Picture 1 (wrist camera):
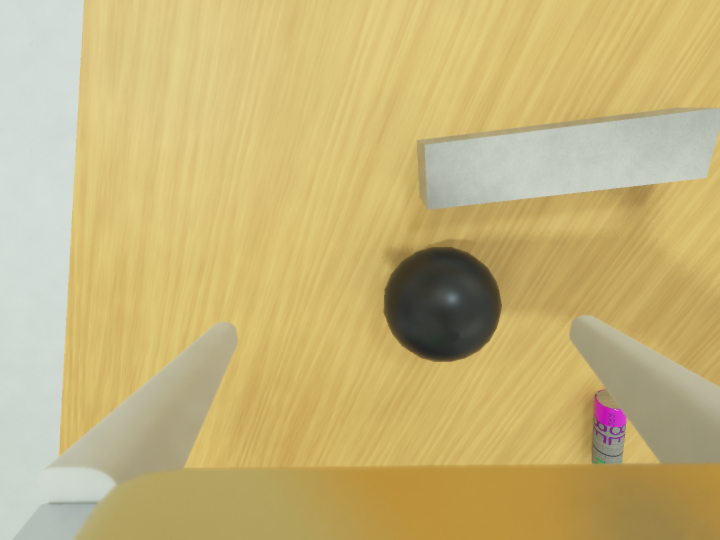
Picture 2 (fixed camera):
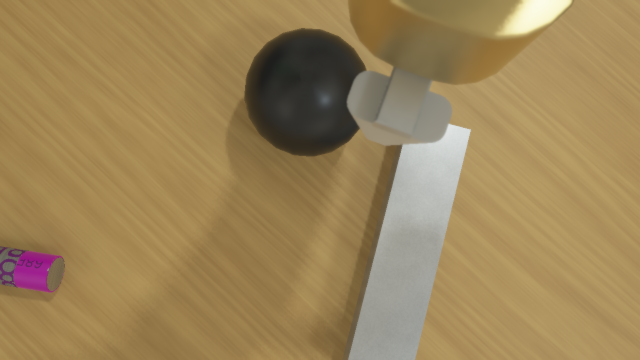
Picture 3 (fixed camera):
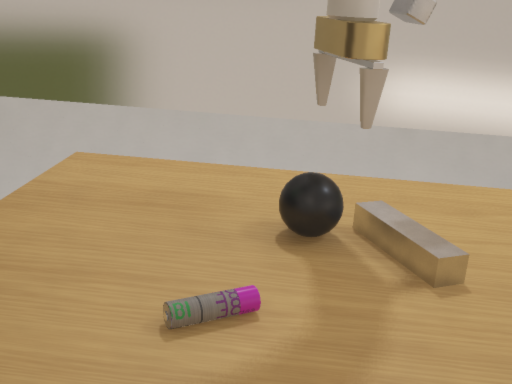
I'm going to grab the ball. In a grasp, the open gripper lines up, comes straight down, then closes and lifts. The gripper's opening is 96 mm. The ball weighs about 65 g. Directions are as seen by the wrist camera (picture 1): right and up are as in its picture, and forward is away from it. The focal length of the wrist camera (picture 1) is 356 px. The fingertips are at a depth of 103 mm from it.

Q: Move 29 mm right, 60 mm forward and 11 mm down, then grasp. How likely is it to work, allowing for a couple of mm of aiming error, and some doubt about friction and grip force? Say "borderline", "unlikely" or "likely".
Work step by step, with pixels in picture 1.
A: Open fingertips: (345, 334) and (557, 330)
Their height above the table: 56 mm
Way in: clear.
The fingers overlap it by 3 mm from their tips.
They meet a corner or a slope.
That's too steep for friction to hold.
Answer: unlikely

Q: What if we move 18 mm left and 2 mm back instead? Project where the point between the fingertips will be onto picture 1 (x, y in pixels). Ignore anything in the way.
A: (340, 331)

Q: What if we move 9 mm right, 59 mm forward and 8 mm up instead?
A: (407, 291)

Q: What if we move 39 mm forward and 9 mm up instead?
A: (390, 291)

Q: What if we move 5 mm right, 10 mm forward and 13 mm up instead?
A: (415, 284)
